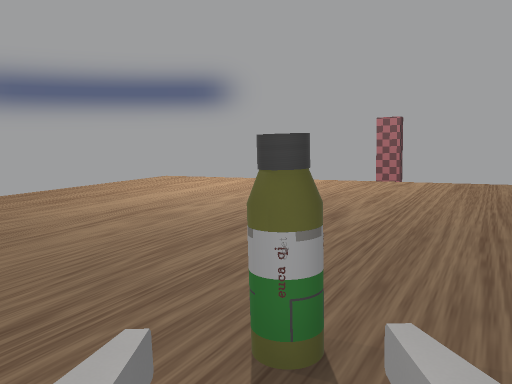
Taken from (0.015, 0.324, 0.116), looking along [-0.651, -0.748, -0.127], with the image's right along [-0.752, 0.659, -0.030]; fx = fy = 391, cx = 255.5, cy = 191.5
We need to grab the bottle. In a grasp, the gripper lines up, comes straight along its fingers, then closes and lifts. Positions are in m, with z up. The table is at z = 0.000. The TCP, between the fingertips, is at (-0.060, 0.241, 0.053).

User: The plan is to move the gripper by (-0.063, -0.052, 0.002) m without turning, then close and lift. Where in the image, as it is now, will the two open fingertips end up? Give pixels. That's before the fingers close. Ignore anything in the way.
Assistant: (218, 262) and (357, 258)

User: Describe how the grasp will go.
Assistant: It slips out as the fingers close.
